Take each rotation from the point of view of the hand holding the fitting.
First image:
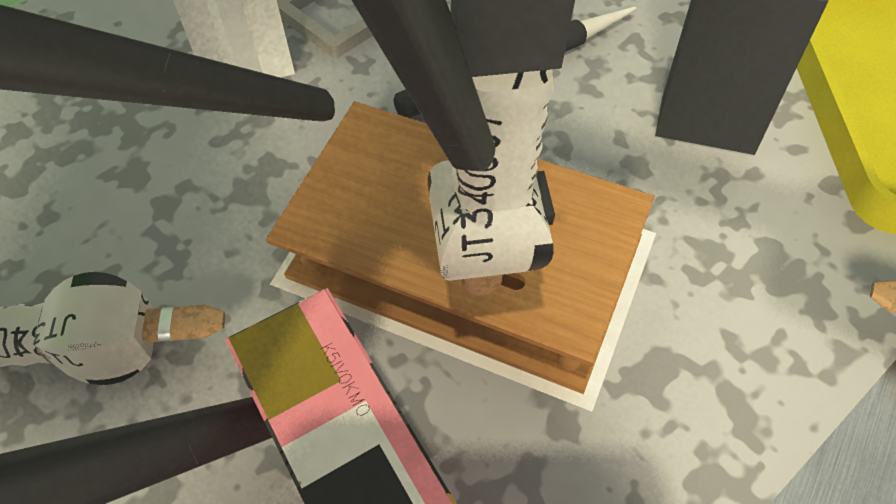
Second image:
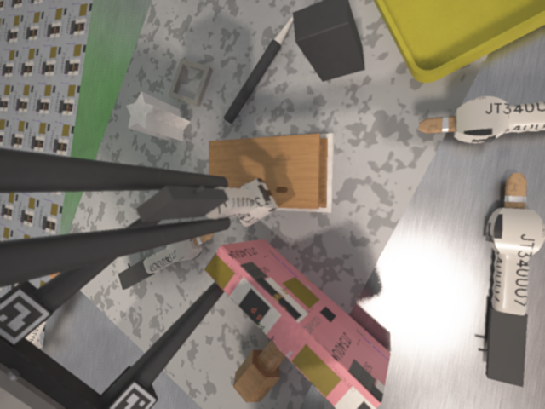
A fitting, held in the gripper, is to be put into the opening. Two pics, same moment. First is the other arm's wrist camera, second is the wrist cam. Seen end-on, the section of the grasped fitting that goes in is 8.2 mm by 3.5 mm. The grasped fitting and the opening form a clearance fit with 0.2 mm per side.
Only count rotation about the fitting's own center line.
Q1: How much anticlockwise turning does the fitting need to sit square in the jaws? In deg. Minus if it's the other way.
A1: -27
